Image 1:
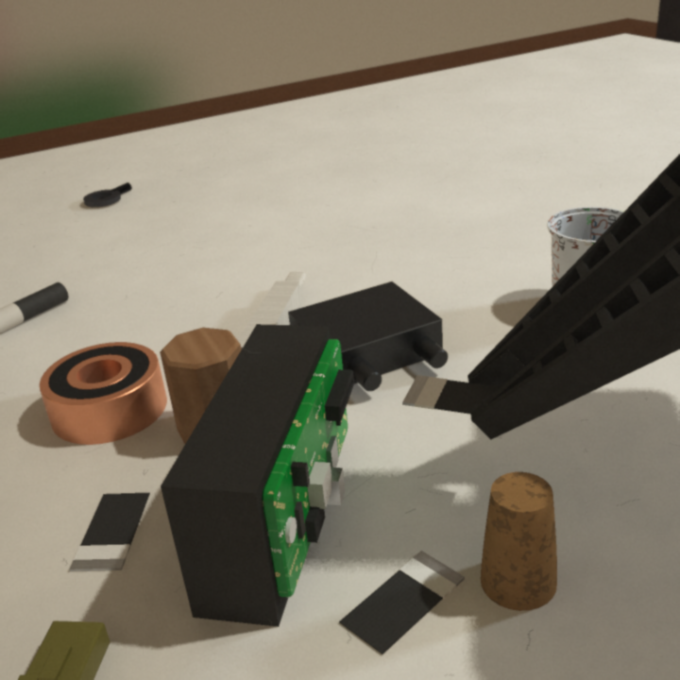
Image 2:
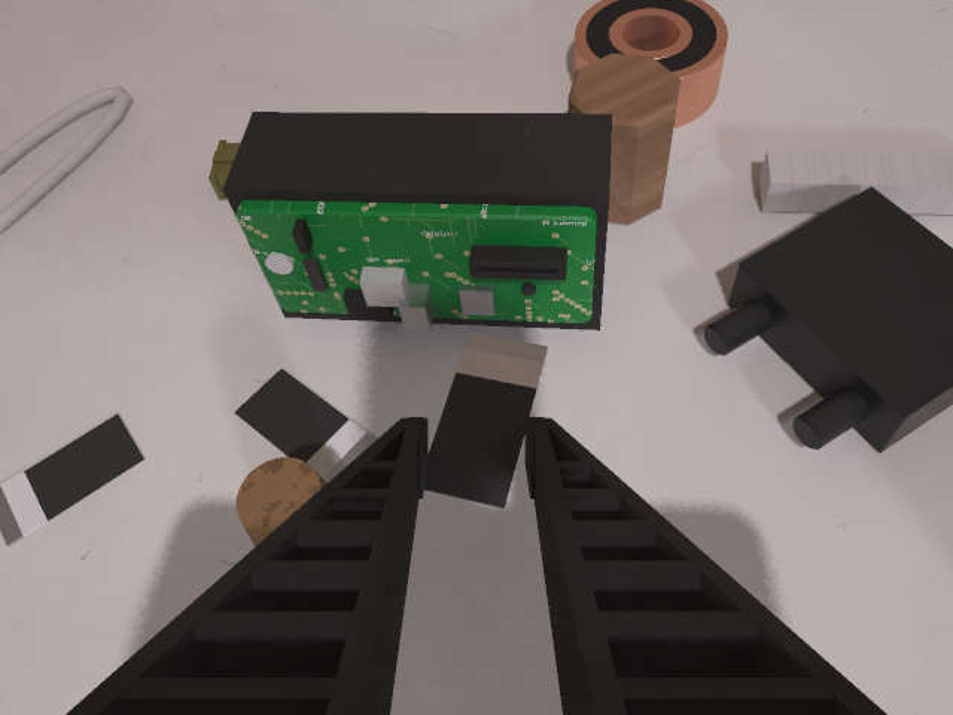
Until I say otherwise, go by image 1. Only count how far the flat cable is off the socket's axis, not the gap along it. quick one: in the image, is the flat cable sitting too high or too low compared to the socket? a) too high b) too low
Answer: a
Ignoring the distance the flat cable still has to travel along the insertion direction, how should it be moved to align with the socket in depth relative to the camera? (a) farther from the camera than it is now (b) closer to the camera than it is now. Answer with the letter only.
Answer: a
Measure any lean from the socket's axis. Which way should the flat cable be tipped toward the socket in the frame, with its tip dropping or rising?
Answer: dropping
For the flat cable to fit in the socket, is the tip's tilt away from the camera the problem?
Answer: Yes
